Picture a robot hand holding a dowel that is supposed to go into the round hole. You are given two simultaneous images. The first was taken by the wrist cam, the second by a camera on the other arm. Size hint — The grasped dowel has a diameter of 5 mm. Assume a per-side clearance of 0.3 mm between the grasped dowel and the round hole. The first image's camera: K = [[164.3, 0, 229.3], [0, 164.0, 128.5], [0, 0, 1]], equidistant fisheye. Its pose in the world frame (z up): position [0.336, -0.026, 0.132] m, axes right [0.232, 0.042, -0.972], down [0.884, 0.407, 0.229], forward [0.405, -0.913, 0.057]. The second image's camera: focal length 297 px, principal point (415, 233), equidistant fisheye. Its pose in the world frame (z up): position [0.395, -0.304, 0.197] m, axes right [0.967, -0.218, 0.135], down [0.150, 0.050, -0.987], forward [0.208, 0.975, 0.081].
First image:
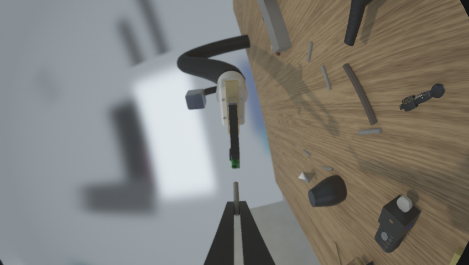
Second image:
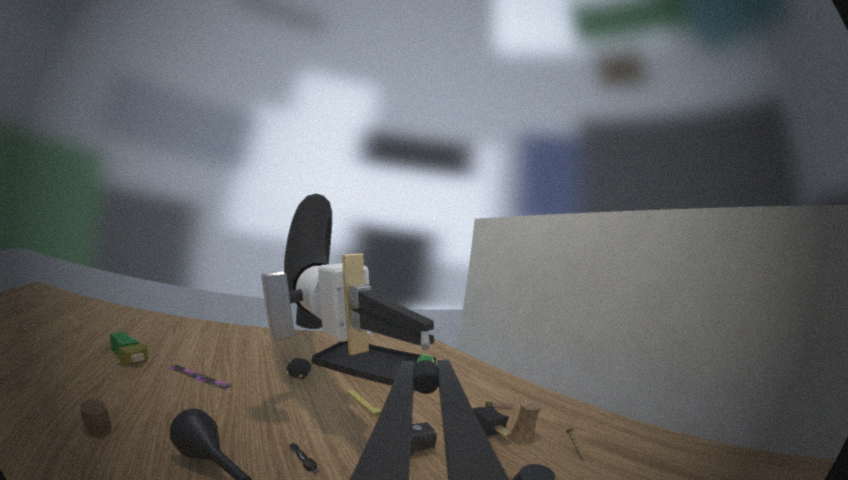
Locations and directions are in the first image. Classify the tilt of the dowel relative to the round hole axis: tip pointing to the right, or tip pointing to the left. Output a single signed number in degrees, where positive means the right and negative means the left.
0

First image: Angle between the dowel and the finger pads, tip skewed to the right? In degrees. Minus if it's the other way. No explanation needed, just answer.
0
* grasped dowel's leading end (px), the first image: (235, 182)
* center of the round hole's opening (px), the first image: (235, 166)
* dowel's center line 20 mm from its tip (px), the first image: (236, 200)
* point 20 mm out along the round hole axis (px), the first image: (235, 182)
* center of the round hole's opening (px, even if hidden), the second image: (425, 361)
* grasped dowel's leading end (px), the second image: (425, 347)
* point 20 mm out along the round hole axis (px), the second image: (425, 347)
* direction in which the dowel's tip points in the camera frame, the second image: [-0.02, 0.00, -1.00]
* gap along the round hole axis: 2.02 cm
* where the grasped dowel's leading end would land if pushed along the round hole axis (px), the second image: (425, 361)
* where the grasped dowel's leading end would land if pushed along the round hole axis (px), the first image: (234, 166)
